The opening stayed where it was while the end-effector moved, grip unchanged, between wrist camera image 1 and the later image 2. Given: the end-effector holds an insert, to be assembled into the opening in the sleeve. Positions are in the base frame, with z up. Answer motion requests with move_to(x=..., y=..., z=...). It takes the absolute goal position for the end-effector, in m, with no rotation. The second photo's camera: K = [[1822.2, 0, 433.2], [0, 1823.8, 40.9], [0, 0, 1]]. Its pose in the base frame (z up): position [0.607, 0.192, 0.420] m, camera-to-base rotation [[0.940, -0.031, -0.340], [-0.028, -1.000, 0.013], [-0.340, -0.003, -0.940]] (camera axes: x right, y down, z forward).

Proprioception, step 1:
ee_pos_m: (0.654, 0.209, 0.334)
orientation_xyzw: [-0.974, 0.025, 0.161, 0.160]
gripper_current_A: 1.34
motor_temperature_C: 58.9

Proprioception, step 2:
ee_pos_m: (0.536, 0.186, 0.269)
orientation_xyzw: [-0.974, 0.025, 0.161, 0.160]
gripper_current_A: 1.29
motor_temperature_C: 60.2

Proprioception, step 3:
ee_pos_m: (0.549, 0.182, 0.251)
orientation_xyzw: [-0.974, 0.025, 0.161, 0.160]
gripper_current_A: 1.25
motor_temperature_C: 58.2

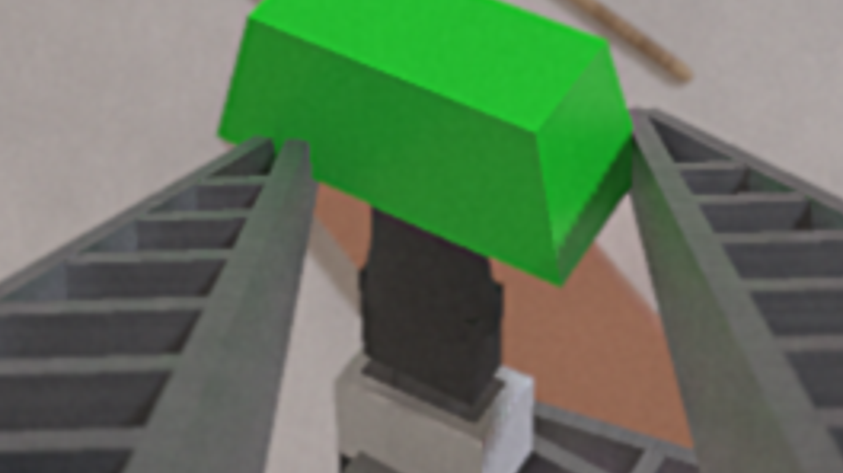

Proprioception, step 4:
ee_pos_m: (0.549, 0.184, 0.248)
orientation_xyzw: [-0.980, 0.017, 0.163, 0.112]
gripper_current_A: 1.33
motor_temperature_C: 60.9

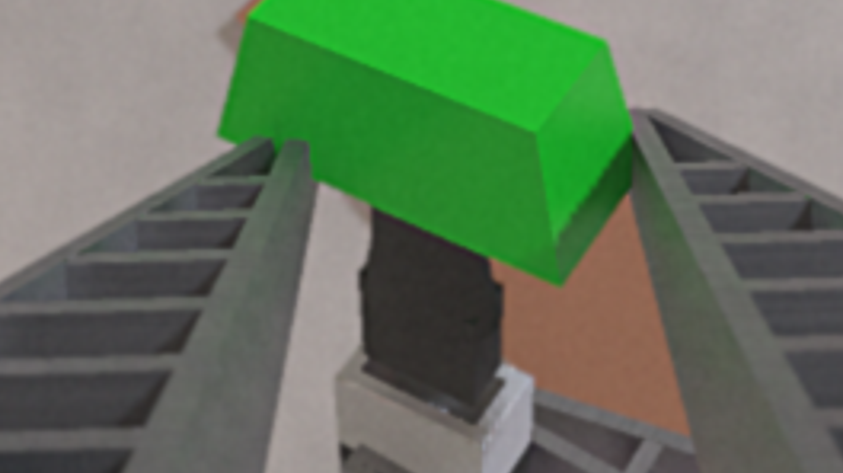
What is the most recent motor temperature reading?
60.9 C
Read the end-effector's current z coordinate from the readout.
0.248 m
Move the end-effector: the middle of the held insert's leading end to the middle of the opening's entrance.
move_to(x=0.548, y=0.182, z=0.246)
